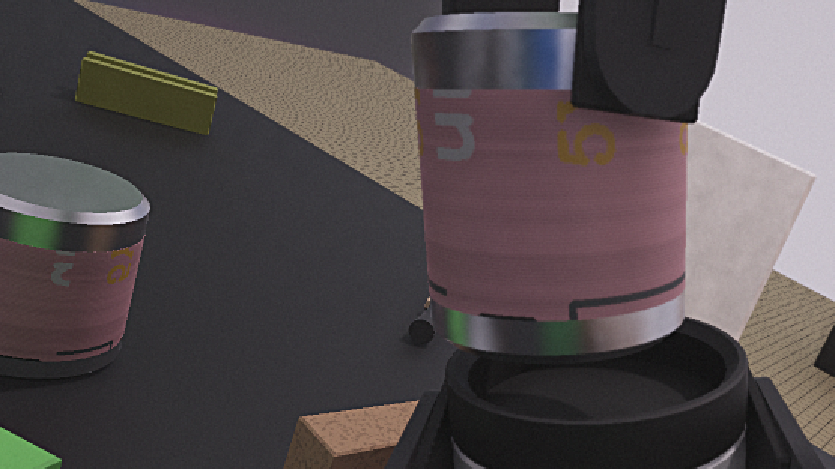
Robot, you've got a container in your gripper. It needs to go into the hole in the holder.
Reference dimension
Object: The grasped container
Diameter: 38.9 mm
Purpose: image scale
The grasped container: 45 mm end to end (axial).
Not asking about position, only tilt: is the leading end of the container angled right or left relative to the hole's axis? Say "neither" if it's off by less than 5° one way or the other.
neither
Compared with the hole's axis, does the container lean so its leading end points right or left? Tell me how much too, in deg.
left, 1°
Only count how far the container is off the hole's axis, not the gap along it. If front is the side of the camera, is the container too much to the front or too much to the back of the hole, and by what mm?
Too much to the front, 3.0 mm.
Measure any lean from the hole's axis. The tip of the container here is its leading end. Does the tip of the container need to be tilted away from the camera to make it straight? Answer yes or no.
yes
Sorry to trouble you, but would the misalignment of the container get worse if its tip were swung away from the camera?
No
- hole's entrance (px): (597, 355)
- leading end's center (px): (559, 325)
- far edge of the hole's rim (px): (593, 313)
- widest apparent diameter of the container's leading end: 224 px
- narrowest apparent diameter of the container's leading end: 67 px
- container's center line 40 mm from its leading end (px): (552, 59)
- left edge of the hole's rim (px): (467, 361)
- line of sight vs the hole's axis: 68°
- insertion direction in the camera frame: [0.02, 0.95, 0.32]
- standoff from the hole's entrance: 6.4 mm
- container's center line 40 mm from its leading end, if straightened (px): (545, 59)
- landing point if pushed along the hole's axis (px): (561, 363)
